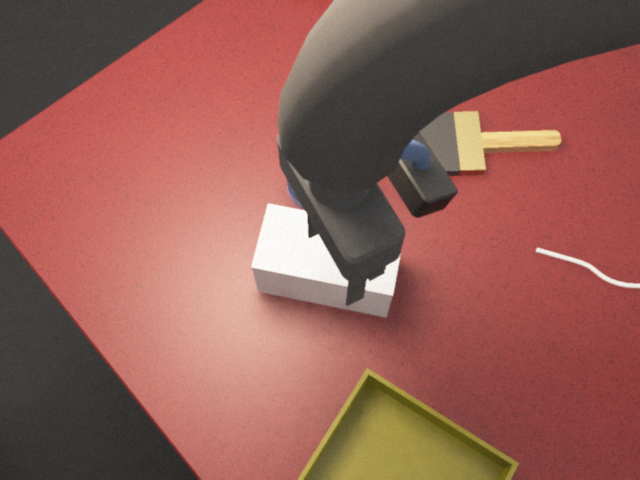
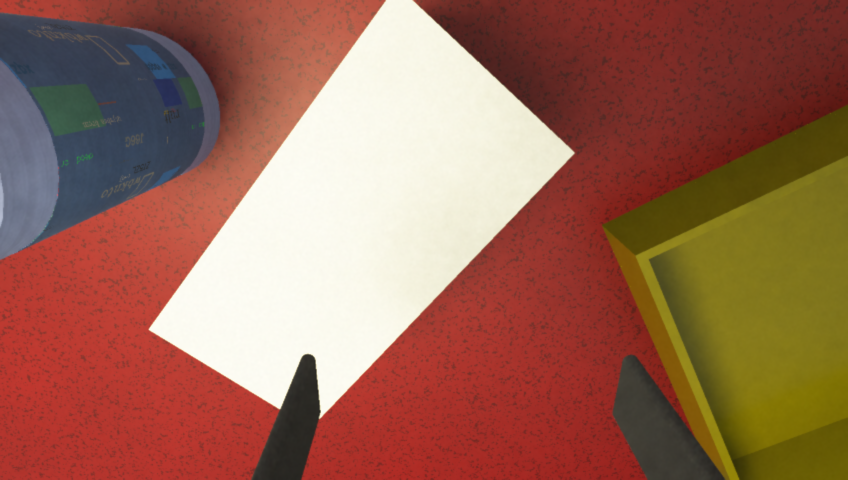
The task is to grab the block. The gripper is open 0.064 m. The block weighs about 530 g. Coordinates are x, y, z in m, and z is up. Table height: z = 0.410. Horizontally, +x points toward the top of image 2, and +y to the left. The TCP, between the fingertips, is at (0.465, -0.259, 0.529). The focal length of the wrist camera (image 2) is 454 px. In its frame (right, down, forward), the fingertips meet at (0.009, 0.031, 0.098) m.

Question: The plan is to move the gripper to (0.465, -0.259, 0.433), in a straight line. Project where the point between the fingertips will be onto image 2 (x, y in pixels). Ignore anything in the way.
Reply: (446, 230)

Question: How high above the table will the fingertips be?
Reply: 0.023 m

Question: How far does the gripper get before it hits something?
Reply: About 0.048 m

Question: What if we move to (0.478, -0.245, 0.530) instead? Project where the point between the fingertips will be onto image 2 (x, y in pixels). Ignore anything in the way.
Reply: (404, 337)

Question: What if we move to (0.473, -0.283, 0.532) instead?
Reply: (592, 365)

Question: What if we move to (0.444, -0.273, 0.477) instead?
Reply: (493, 332)
